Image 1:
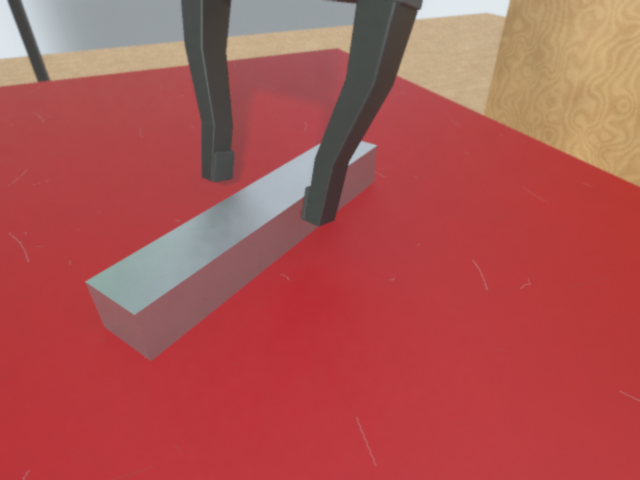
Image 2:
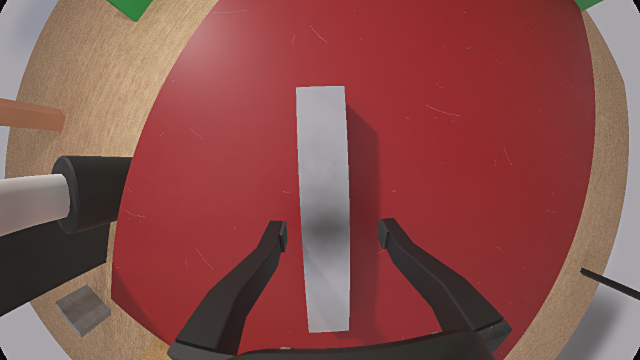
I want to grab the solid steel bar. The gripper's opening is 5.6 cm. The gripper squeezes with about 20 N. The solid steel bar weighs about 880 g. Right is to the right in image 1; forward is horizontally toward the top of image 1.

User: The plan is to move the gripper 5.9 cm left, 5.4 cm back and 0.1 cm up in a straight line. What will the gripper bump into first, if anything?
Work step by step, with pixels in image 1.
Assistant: Path of the gripper's tip: [263, 197] to [95, 265]
Height above the table: 2.1 cm to 2.2 cm
After 4.0 cm, a finger hits the solid steel bar at [223, 254].
Answer: The solid steel bar
